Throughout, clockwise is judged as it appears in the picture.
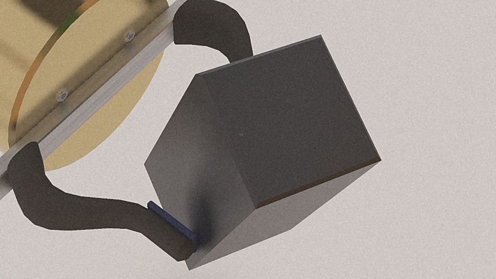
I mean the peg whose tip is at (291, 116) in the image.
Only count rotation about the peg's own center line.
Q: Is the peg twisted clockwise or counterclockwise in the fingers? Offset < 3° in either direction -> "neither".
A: Clockwise

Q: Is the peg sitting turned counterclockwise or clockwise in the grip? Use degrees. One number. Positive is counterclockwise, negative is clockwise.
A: -25

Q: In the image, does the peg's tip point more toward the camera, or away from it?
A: Toward
